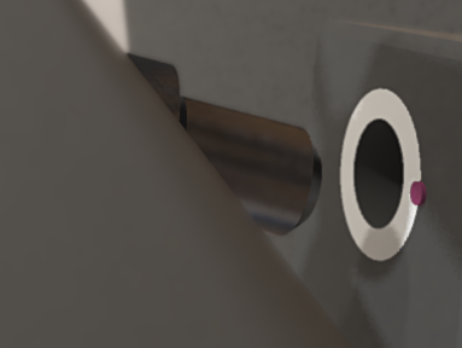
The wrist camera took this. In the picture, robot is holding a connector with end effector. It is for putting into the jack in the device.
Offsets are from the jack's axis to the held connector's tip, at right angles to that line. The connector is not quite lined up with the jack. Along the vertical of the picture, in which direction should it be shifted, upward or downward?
Upward

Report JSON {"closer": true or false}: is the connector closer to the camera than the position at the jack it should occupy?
{"closer": true}

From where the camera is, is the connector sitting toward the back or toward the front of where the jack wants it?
front

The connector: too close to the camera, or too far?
Too close

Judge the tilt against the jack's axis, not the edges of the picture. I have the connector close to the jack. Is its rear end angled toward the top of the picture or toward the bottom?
Top

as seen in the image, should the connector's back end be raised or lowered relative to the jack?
it should be lowered.
